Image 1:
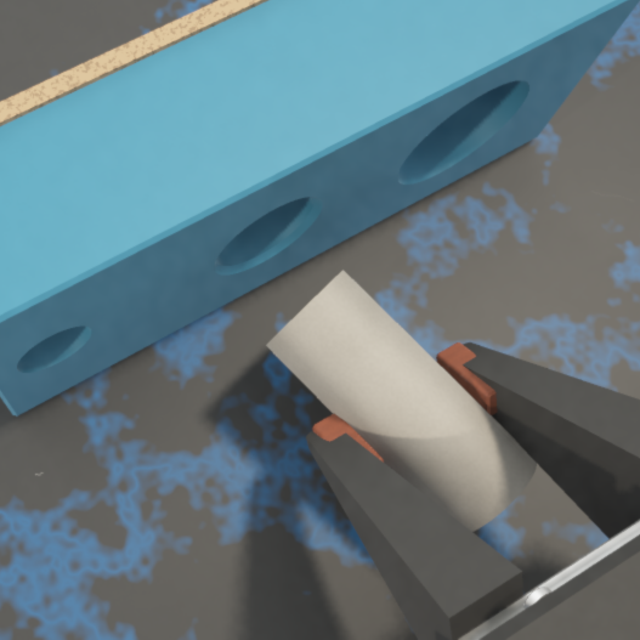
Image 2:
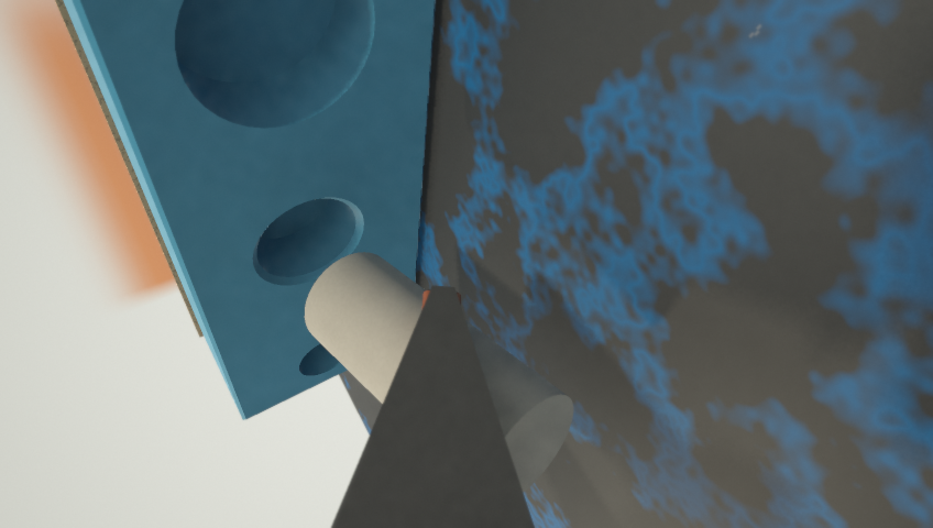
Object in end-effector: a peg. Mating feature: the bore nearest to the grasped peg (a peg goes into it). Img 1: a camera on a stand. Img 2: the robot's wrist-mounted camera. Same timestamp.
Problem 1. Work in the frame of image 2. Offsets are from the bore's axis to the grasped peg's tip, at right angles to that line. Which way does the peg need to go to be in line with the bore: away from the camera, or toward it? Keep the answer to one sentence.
It needs to go toward the camera.
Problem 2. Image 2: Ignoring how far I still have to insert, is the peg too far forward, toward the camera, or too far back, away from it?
It's too far back.
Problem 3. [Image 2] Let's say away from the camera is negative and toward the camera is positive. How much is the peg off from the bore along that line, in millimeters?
-2.1 mm
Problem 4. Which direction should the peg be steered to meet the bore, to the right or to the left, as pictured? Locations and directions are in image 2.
It should be steered to the left.
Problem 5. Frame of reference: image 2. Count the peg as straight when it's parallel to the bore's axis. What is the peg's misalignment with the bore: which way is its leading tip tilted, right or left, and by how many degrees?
Left, 12 degrees
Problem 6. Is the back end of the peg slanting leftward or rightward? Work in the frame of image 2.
It slants rightward.
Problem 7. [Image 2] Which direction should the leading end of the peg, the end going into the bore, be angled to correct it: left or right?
right
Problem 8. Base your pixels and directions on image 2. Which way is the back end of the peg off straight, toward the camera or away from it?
Toward the camera, by 12°.
